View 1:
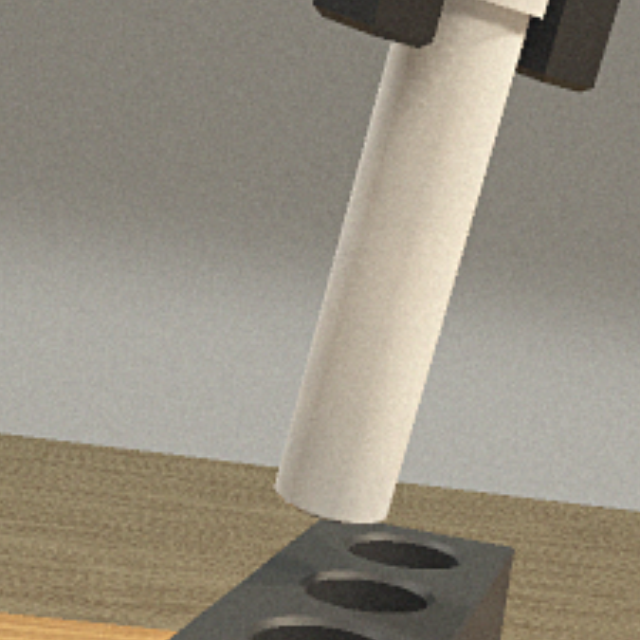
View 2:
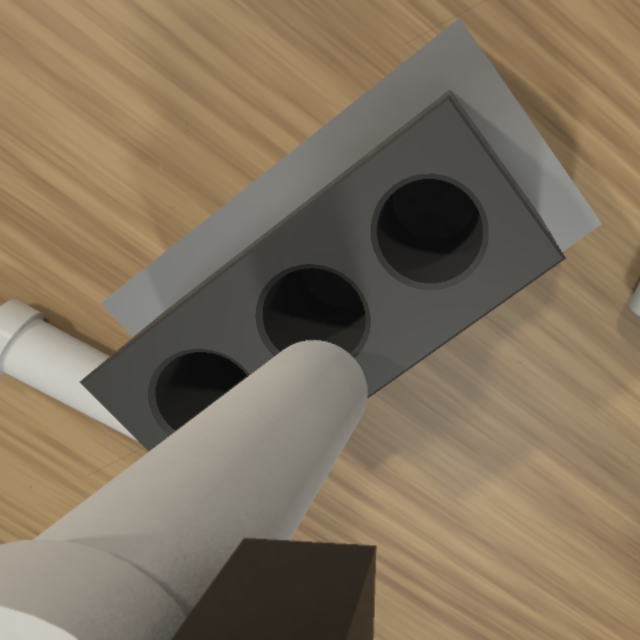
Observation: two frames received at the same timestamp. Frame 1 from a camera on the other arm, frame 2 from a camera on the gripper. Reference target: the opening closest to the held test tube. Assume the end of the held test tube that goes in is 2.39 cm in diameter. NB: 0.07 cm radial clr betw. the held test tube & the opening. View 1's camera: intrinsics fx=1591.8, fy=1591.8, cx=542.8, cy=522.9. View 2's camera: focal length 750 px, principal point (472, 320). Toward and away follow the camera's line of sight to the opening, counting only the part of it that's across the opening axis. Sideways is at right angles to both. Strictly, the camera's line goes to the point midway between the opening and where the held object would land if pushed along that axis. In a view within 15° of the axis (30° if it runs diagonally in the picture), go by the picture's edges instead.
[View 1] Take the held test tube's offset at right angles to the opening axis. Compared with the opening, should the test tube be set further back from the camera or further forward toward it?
Further forward
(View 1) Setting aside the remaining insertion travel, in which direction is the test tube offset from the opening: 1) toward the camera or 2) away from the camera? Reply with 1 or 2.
2
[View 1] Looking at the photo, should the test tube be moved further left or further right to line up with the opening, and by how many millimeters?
Further right, 9.9 mm
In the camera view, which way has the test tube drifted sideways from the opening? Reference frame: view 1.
To the left
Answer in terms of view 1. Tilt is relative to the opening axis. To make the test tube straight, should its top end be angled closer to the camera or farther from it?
It should be angled farther from the camera.
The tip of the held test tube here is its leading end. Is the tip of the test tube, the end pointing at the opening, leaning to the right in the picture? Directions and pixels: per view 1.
No
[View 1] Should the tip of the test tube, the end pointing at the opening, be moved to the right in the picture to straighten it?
Yes
